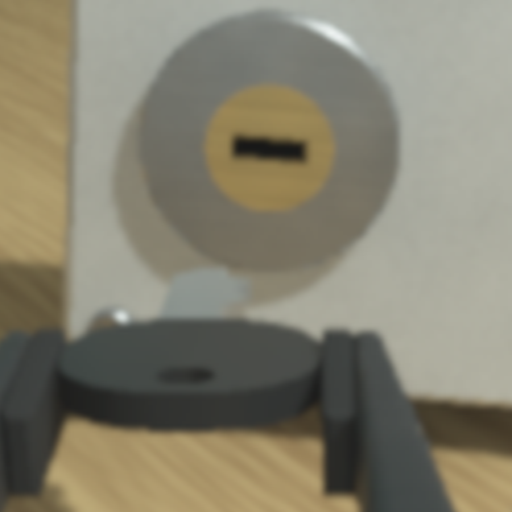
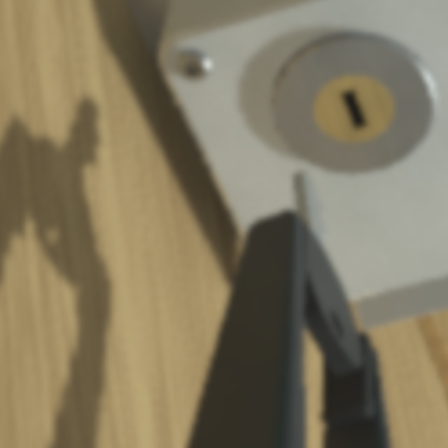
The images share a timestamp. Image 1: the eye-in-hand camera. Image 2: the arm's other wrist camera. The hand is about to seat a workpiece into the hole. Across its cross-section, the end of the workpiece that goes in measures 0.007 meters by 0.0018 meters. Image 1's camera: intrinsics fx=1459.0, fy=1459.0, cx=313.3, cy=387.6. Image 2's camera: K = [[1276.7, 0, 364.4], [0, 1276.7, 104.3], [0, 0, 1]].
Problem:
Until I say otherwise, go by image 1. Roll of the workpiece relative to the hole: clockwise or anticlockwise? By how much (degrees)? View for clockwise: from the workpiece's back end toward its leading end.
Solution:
Anticlockwise, 5°
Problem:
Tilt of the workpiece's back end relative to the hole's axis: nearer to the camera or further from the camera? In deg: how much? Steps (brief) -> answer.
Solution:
Leading end at (216, 277)
30 mm back along its center line: (189, 380)
If it were straight, that would be at (190, 417)
The difference has a component of 35.8 px nearer to the camera
At about 12.92 px/mm, that's 35.8 / 12.92 = 2.8 mm
Its back end leans asin(2.8 / 30) = 5° that way, so its leading end points further from the camera
Answer: Nearer, 5°
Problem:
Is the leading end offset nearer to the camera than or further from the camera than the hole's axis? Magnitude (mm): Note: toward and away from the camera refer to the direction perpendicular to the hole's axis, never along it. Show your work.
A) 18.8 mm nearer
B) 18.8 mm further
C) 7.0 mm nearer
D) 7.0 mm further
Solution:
Image 1: leading end at (216, 277), hole at (269, 149)
Image 2: leading end at (305, 178), hole at (354, 109)
Let g be the gap along the axis, d the offset away from image 1's camera, and s the offset to the right in image 1
s ≈ -3.2 mm
In image 1 it looks 11.8 mm out along the axis: 0.25 g + 0.97 d + 0.04 s = 11.8
In image 2 it looks 9.9 mm out along the axis: 0.55 g + 0.17 d + 0.82 s = 9.9
Solving: g = 20.6 mm, d = 7.0 mm
Answer: D
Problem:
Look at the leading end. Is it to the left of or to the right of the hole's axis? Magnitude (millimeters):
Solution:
Left, 3.2 mm
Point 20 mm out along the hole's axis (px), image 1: (263, 205)
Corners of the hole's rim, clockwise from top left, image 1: (232, 133), (308, 140), (306, 164), (230, 157)
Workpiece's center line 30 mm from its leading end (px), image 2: (324, 310)
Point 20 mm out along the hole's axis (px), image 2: (357, 182)
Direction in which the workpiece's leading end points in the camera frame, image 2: [-0.12, -0.51, 0.85]
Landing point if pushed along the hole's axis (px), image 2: (306, 102)
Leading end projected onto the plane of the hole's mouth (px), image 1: (228, 210)
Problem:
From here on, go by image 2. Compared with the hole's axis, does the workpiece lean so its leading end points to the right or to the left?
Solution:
Left
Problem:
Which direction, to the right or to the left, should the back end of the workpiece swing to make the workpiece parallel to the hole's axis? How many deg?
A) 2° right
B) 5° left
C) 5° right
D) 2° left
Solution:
B
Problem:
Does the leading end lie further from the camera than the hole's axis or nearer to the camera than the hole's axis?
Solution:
Nearer
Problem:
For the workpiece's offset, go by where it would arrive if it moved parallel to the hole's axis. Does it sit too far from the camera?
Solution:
No.
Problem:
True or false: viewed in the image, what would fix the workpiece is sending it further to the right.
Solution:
True
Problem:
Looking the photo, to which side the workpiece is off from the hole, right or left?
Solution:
Left
